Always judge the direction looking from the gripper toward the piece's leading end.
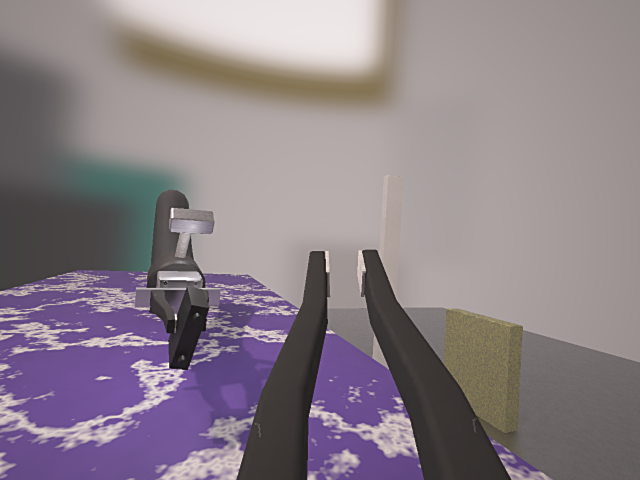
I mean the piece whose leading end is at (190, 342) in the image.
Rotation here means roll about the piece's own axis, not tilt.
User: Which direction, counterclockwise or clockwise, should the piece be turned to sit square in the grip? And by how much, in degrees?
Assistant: clockwise, 12 deg
